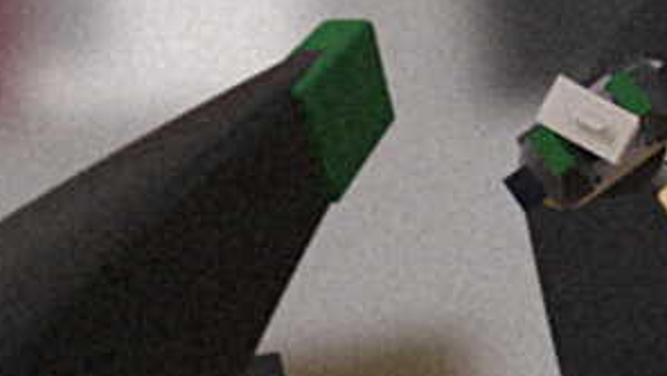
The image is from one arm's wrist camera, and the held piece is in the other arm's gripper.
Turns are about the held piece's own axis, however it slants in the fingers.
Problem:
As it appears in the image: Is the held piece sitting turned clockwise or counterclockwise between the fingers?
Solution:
Counterclockwise
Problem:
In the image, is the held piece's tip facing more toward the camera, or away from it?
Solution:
Toward
